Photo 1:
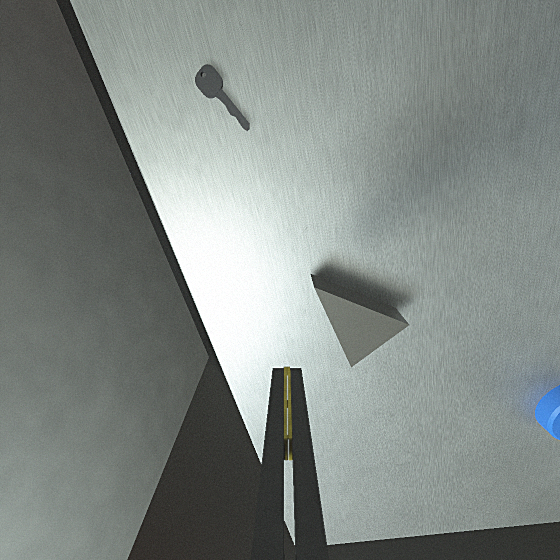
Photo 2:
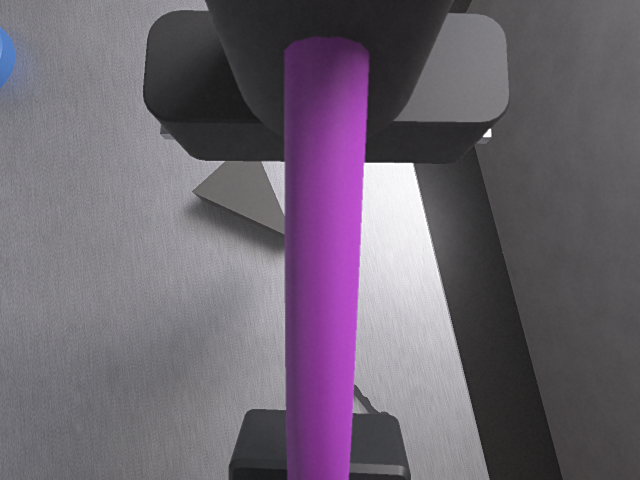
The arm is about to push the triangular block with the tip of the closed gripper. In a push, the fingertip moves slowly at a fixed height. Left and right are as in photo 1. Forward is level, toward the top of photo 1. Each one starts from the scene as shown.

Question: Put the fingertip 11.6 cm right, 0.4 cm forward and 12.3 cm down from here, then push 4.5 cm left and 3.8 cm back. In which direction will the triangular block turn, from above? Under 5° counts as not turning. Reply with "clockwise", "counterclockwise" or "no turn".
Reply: clockwise

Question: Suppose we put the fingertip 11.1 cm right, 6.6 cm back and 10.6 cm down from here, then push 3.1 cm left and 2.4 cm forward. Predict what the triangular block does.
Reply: It slides along with almost no turn.

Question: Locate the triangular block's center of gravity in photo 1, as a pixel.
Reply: [354, 319]

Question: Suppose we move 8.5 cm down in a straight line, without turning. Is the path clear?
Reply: Yes

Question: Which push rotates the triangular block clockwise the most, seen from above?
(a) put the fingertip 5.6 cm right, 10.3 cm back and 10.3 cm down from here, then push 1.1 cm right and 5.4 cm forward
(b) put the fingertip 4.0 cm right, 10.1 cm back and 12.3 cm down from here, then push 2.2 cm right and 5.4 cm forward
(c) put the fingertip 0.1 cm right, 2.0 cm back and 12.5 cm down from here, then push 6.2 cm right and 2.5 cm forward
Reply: (c)

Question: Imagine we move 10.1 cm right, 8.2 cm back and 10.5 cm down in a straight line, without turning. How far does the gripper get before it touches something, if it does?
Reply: All the way
